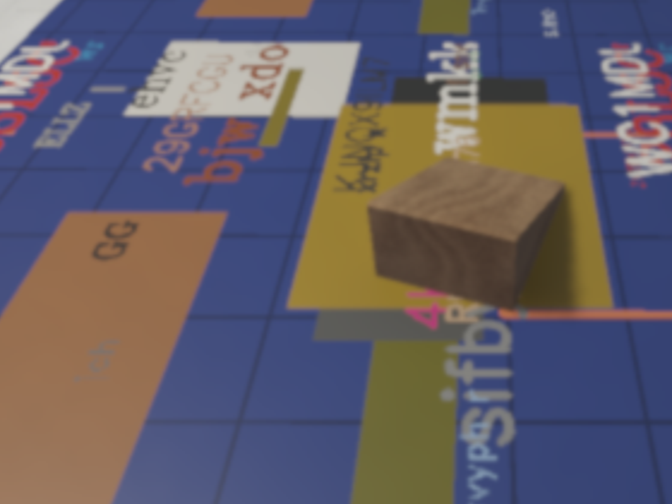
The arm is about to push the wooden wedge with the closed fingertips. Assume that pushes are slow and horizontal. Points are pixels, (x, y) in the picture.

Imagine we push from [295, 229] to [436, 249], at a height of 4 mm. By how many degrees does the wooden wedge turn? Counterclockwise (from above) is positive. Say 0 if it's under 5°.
31
